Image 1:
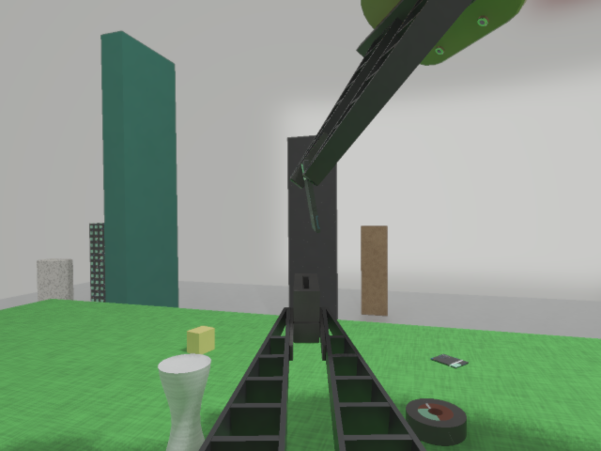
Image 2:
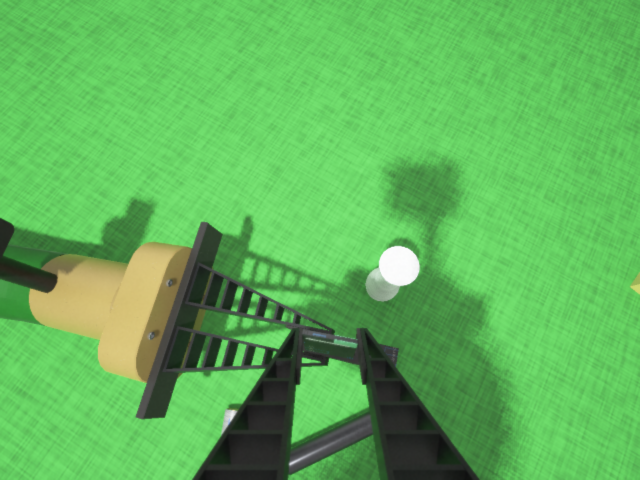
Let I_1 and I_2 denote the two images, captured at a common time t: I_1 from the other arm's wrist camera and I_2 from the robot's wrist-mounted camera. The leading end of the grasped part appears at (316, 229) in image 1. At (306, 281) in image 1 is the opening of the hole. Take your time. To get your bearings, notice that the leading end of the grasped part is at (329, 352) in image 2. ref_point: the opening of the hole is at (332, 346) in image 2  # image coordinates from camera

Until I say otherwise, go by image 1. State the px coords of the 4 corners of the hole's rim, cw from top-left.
(303, 275), (308, 275), (309, 288), (303, 288)
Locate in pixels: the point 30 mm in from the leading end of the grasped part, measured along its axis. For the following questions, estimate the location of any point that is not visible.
(305, 166)
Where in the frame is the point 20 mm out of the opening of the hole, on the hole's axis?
(306, 240)
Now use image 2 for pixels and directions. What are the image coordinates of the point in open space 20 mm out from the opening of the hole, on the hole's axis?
(331, 344)
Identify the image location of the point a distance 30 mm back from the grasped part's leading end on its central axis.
(330, 337)
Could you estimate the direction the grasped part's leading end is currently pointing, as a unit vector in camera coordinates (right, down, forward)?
[0.01, 0.46, 0.89]
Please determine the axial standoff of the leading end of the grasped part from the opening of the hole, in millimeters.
24.9 mm
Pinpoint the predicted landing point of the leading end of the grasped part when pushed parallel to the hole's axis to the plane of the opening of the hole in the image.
(330, 355)
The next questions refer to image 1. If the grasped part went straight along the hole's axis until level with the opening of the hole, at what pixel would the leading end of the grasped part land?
(316, 281)
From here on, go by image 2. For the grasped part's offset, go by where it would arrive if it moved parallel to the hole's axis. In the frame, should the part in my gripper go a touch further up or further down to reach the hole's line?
up
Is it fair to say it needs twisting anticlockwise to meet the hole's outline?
No
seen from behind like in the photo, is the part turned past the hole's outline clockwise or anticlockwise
anticlockwise
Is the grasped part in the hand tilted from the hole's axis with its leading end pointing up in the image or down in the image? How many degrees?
down, 9°
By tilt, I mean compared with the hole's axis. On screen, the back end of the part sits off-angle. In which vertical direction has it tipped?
Up
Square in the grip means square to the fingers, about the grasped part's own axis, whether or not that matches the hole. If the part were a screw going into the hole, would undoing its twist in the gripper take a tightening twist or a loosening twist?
It would take a loosening twist of 11 degrees.
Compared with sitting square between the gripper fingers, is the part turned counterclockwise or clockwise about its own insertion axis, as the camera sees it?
Clockwise
